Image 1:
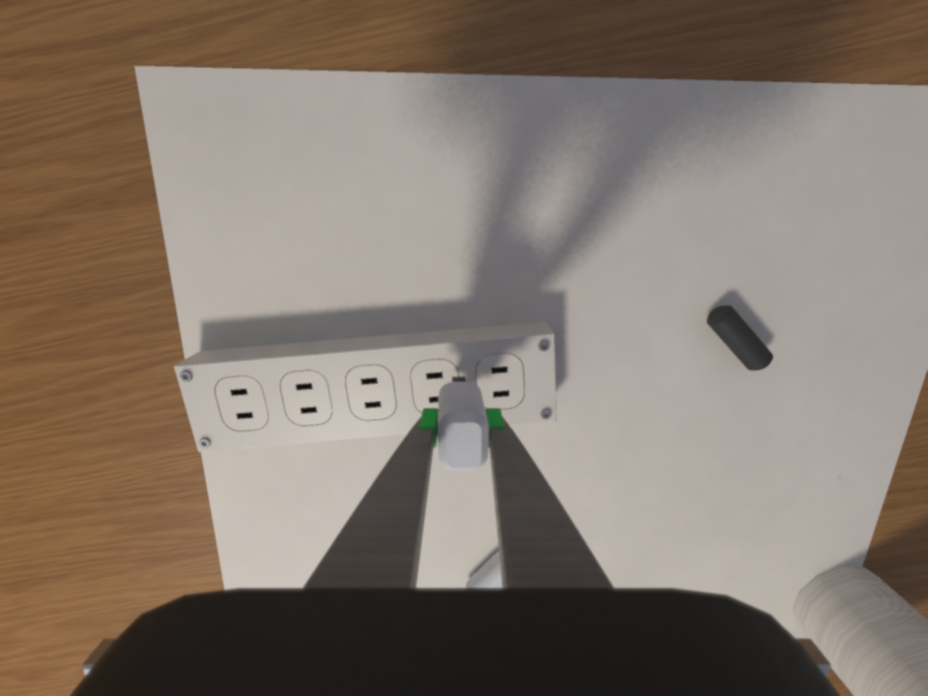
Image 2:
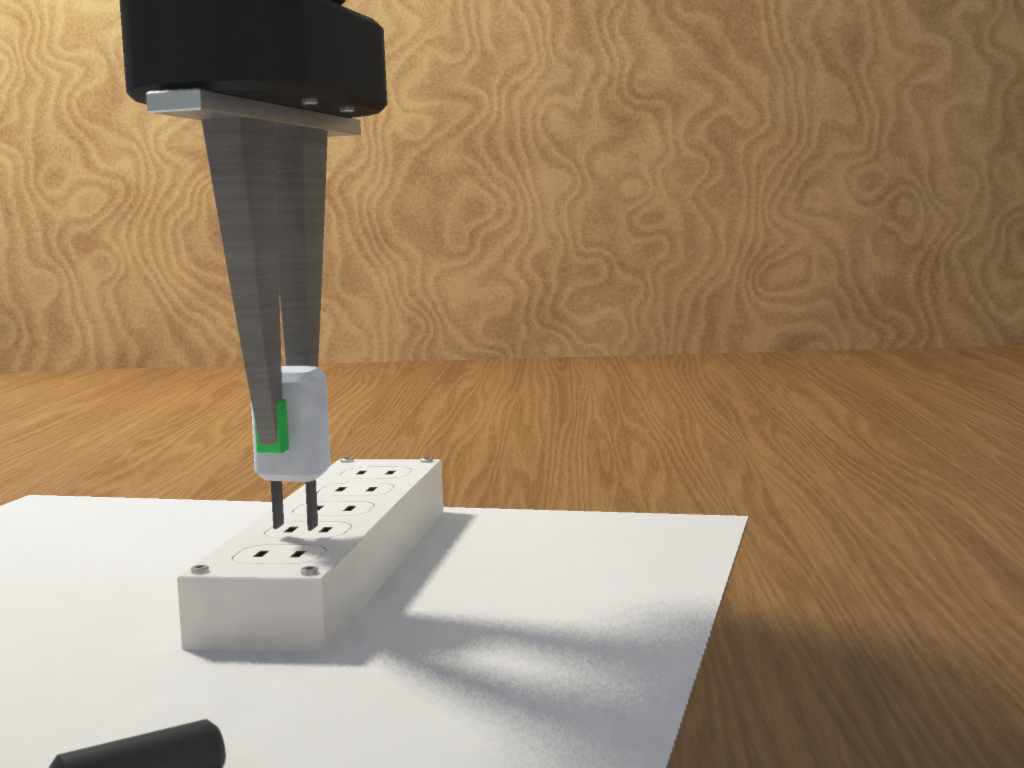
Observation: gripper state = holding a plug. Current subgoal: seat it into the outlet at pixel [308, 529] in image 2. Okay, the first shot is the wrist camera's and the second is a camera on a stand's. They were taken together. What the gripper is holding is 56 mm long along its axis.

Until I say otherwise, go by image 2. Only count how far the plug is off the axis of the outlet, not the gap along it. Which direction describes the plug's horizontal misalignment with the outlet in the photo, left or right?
Left
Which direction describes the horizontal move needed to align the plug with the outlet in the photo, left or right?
Right
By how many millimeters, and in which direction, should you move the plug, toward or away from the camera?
10.4 mm away from the camera
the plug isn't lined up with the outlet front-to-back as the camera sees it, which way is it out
forward, toward the camera
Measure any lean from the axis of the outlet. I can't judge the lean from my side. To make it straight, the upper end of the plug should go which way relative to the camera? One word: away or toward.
away
